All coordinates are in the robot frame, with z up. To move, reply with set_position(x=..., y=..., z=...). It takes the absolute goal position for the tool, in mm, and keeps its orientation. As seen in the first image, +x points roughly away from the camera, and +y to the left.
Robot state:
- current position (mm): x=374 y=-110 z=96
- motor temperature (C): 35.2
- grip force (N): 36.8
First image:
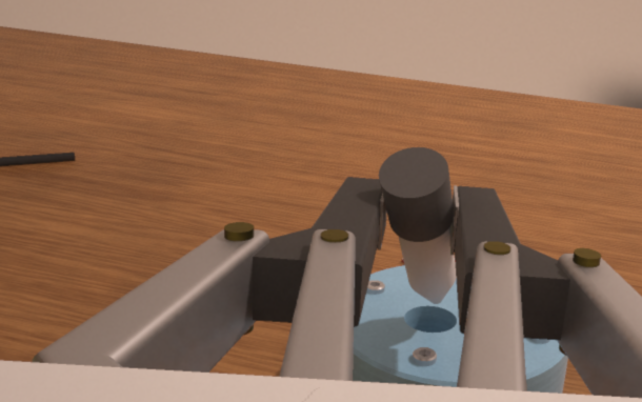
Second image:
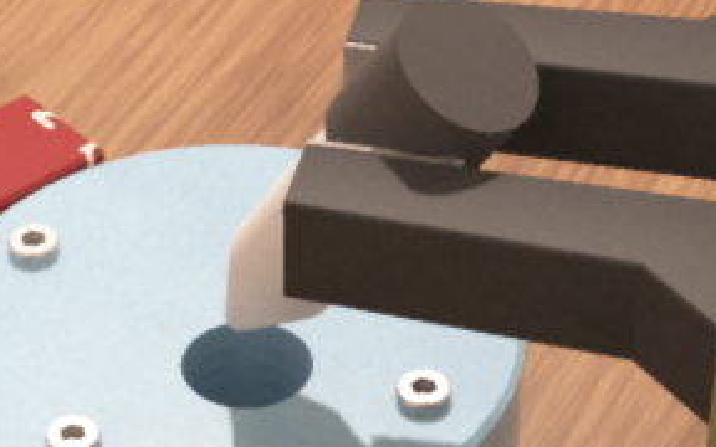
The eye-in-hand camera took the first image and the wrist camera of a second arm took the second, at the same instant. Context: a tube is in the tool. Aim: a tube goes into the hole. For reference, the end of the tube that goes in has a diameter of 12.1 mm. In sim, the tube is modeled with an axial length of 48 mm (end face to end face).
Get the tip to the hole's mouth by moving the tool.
set_position(x=373, y=-109, z=91)
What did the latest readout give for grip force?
36.8 N
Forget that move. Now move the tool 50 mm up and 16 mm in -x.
set_position(x=358, y=-110, z=146)
